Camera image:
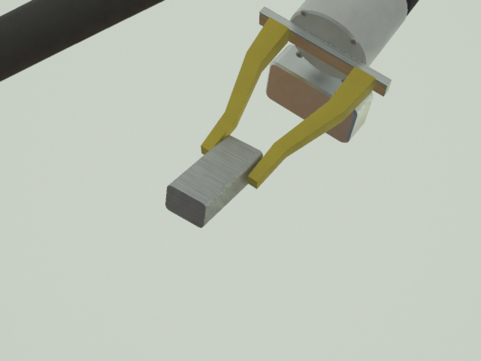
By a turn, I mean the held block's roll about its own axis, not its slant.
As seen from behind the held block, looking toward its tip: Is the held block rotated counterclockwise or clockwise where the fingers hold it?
clockwise

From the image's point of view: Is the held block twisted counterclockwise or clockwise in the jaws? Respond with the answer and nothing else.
counterclockwise

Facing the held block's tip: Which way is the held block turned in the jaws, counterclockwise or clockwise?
counterclockwise

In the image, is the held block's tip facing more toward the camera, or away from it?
toward

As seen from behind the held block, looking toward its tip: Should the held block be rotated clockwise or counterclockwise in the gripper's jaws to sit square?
counterclockwise
